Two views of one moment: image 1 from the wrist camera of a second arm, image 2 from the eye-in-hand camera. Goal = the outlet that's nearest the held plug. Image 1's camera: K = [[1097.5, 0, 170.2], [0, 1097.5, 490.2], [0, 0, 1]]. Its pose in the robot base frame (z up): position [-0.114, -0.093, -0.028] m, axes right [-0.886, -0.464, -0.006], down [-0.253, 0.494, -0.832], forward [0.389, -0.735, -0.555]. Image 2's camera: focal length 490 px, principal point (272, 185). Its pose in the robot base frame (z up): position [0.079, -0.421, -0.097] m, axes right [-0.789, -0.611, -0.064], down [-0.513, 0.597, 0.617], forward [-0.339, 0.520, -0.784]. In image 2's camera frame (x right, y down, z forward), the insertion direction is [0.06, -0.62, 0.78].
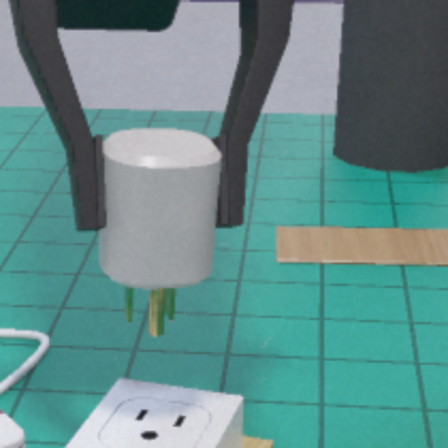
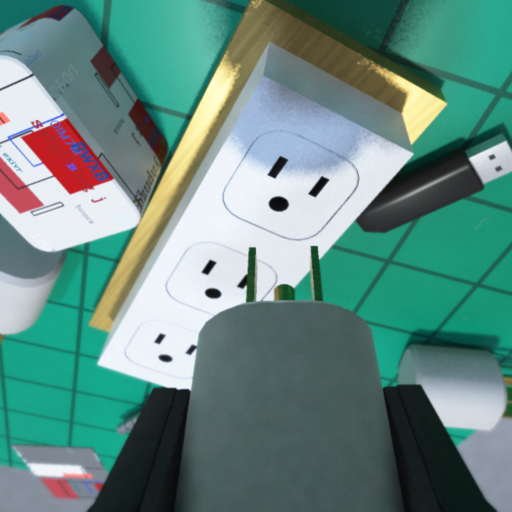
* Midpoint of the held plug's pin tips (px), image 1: (152, 325)
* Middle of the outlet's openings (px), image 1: (155, 426)
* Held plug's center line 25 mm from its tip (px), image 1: (156, 245)
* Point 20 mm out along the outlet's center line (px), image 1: (154, 369)
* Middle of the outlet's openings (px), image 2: (289, 190)
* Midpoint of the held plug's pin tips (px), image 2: (283, 271)
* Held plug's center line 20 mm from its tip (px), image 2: (285, 354)
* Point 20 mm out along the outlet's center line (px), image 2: (285, 241)
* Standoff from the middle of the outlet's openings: 33 mm
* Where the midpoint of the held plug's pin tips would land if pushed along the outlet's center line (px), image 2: (289, 179)
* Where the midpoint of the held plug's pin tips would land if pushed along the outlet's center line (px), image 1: (153, 420)
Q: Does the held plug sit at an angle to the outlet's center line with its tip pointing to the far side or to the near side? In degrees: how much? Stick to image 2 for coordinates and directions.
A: 1° to the near side
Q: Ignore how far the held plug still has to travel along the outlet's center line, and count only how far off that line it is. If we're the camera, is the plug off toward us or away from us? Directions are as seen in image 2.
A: toward us
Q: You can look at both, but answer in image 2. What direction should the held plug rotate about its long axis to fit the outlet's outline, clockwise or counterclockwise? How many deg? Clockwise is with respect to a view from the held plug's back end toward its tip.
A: 30° clockwise
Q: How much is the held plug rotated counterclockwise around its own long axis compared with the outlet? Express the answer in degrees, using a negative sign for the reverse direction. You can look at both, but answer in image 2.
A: +30
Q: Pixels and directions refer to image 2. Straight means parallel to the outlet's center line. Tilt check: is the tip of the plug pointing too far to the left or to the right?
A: left
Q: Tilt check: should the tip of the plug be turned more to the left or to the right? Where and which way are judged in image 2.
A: right
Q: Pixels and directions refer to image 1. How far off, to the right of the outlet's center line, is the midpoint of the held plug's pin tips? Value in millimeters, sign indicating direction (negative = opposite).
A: -1
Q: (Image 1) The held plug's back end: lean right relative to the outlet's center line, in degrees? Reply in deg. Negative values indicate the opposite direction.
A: +4
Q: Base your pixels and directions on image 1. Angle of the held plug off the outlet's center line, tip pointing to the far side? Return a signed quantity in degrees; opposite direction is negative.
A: 0
